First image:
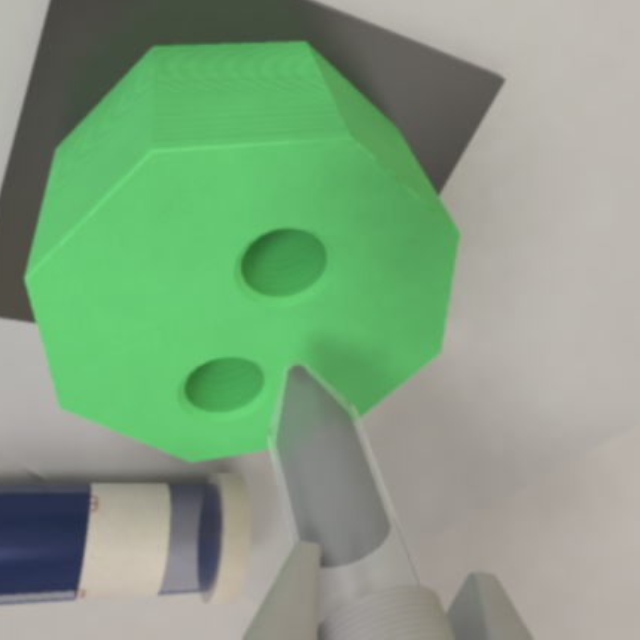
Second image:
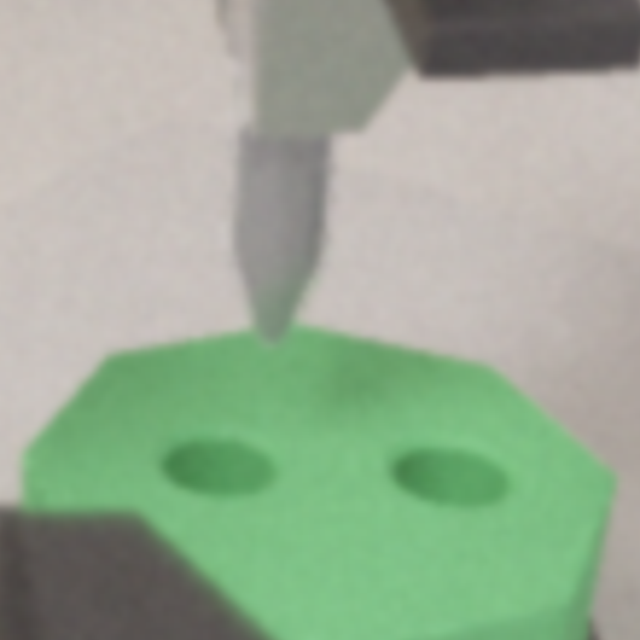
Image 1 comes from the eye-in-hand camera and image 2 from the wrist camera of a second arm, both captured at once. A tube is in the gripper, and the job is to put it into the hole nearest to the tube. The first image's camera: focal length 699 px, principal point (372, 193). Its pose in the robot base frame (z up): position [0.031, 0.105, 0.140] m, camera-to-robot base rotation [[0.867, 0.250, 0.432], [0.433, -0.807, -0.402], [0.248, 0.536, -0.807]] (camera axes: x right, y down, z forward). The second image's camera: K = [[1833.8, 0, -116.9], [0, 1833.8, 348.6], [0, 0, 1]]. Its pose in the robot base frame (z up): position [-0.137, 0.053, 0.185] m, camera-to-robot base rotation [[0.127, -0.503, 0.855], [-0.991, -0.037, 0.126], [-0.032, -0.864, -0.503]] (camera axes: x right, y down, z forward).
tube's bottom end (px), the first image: (295, 367)
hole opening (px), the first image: (285, 268)
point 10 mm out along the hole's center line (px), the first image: (294, 306)
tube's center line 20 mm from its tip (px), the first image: (328, 477)
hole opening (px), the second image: (219, 460)
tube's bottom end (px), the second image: (270, 343)
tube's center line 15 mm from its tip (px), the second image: (277, 237)
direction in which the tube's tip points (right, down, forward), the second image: [0.03, 0.90, 0.44]
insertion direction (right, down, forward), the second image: [0.03, 0.86, 0.50]
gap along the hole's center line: 17.9 mm
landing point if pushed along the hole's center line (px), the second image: (261, 457)
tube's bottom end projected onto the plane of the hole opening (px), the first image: (278, 293)

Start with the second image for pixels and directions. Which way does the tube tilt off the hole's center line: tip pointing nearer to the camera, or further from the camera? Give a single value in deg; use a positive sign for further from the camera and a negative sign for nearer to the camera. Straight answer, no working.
-4

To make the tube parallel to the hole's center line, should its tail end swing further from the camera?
no

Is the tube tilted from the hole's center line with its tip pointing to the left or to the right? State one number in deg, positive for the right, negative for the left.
+1

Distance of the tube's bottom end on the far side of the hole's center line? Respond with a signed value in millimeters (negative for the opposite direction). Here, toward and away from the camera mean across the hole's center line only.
+1.5

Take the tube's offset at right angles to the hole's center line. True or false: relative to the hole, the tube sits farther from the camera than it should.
True

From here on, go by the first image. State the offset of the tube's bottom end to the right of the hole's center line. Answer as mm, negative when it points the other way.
-2.1

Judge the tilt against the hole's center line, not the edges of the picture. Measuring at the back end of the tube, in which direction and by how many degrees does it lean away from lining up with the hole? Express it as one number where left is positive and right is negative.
-4°

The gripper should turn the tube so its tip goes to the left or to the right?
So the tip goes to the right.
